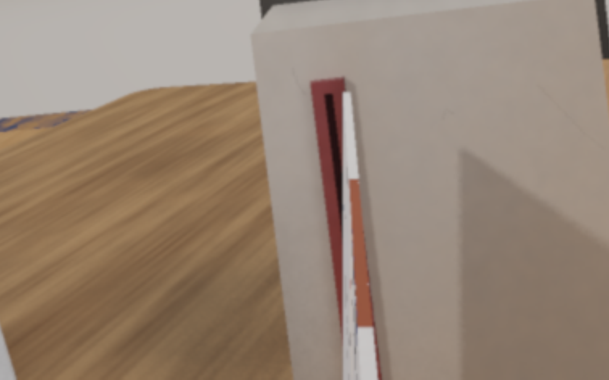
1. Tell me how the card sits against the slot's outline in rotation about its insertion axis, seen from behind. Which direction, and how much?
Clockwise, 7 degrees

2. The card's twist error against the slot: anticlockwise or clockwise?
The twist error is clockwise.

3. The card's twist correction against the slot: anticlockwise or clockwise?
The twist correction is anticlockwise.

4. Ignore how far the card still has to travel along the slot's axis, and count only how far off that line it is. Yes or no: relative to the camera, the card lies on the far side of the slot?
No

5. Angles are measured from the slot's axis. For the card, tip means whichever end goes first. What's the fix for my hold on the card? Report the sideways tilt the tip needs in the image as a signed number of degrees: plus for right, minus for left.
2°

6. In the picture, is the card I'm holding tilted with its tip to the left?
Yes

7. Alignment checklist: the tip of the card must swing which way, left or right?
right
